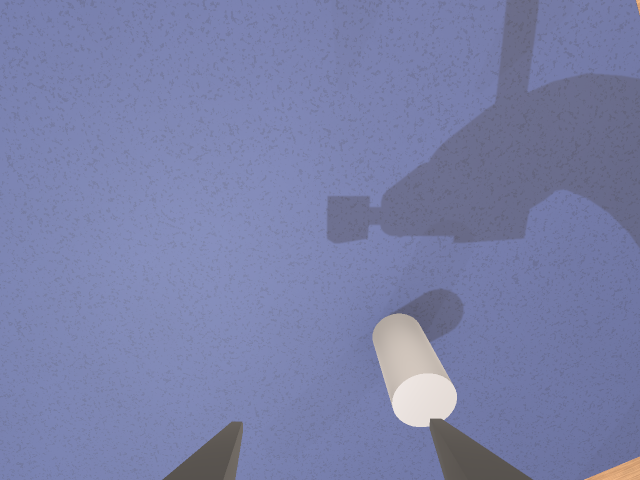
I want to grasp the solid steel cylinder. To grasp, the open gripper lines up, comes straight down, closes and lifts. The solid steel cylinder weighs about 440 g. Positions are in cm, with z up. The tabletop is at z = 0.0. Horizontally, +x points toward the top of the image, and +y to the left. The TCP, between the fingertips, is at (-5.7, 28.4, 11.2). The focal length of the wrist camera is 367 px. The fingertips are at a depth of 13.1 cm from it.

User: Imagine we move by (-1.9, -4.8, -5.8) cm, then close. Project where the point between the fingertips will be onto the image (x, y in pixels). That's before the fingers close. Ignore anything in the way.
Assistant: (418, 365)

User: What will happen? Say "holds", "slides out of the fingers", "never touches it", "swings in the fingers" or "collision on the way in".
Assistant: slides out of the fingers
